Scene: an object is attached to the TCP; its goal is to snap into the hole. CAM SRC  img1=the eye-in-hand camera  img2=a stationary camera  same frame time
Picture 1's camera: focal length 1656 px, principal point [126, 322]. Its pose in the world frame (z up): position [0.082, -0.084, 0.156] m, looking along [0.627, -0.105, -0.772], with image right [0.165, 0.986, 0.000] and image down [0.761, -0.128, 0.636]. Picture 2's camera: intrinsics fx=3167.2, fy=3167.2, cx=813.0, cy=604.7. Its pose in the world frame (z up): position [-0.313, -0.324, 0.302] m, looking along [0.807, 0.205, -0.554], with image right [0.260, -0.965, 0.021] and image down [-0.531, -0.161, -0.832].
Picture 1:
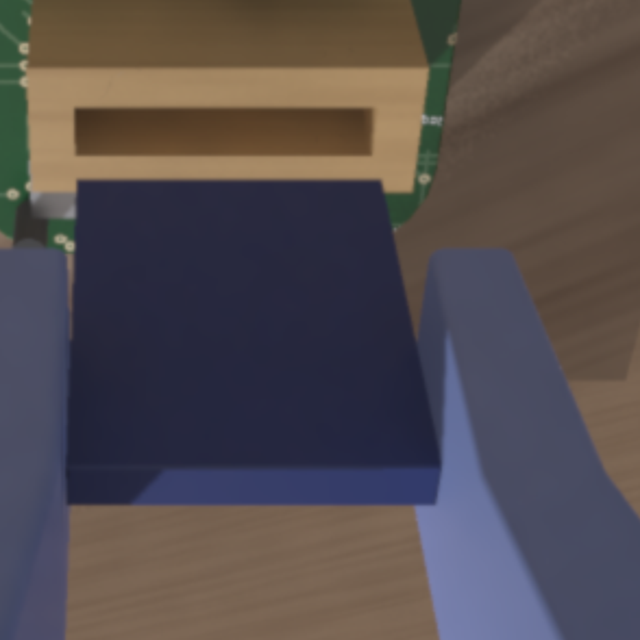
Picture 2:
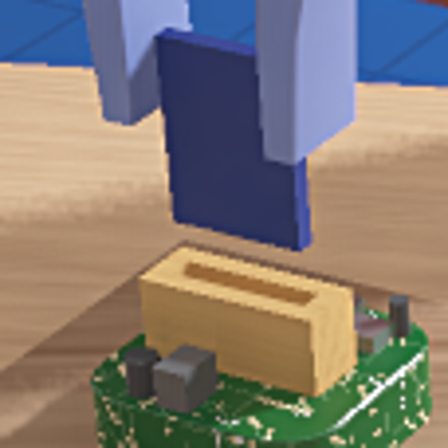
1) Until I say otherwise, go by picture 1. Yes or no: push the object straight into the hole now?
Yes. It's lined up and straight, so push it straight in.
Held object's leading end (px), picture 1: [228, 196]
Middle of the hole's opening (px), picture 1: [224, 132]
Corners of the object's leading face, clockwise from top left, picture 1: [76, 177], [381, 177], [376, 214], [77, 214]
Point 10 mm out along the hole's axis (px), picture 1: [229, 191]
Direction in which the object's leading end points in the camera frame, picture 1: [0.00, -0.64, 0.77]
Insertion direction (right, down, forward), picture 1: [0.00, -0.64, 0.77]
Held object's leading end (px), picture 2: [242, 233]
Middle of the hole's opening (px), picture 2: [245, 283]
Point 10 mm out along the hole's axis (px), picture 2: [241, 235]
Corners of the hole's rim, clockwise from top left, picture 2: [171, 273], [188, 261], [319, 294], [303, 306]
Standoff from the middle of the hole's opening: 10.5 mm
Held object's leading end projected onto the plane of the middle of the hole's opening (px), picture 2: [246, 283]
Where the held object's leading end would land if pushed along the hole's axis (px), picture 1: [222, 134]

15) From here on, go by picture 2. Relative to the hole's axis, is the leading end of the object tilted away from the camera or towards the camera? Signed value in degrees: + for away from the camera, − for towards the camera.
0
